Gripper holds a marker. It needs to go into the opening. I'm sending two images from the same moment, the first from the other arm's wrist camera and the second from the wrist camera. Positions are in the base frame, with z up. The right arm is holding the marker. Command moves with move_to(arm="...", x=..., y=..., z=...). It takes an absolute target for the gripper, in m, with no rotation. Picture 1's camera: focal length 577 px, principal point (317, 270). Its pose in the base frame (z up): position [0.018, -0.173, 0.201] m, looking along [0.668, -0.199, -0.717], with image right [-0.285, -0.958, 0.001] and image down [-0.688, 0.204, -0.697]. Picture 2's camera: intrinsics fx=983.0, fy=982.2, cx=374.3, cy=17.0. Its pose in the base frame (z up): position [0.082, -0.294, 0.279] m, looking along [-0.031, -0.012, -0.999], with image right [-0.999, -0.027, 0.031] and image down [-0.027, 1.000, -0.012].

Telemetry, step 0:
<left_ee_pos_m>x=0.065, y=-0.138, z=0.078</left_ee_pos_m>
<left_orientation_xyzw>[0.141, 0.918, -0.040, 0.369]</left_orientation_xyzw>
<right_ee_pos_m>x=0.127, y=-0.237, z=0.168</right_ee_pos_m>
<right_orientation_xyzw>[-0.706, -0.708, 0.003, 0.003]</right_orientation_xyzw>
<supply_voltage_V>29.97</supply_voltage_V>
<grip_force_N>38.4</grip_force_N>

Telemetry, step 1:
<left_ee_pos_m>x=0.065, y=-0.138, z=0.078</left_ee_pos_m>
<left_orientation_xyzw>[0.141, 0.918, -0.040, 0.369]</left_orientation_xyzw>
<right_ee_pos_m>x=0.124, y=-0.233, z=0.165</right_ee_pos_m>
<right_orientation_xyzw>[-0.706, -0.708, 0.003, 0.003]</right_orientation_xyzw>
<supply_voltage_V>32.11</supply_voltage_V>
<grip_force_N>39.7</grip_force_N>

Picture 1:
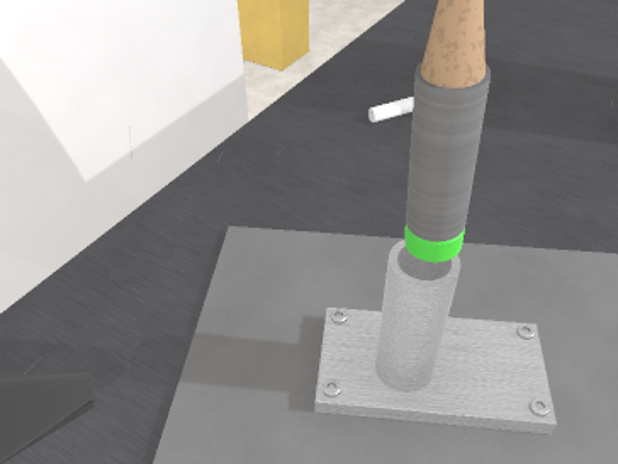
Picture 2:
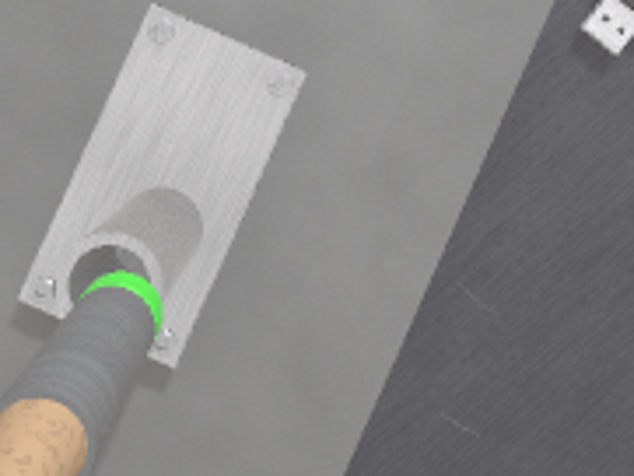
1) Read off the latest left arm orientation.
[0.141, 0.918, -0.040, 0.369]

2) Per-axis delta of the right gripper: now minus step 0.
x=-0.003, y=0.004, z=-0.003
